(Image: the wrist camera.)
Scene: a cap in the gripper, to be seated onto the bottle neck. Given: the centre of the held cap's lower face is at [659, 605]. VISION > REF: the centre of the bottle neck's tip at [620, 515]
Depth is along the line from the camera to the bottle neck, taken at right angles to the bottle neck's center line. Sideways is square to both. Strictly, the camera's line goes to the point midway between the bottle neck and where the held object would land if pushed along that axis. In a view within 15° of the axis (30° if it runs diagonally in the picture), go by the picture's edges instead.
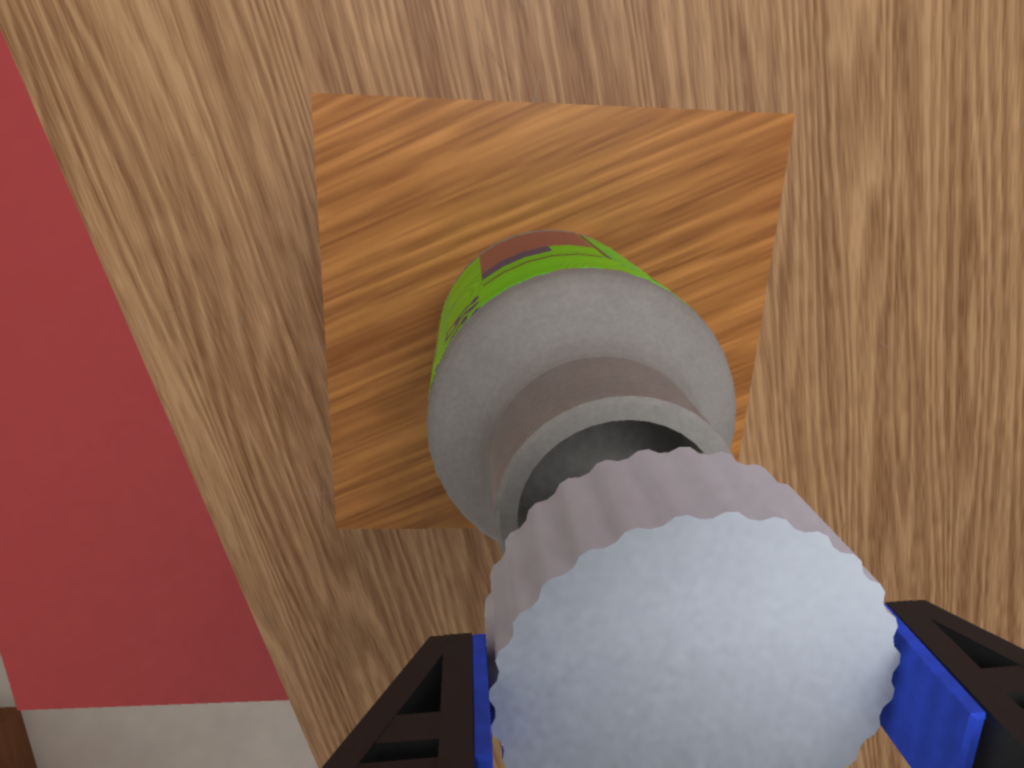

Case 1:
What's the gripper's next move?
It's lined up and straight, so slide it straight on.
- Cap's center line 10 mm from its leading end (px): [684, 666]
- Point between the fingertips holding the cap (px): [679, 663]
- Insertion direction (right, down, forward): [-0.07, -0.33, 0.94]
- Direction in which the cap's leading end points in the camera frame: [-0.07, -0.33, 0.94]
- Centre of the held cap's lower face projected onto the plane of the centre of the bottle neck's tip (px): [621, 515]
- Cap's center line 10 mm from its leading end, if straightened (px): [684, 666]
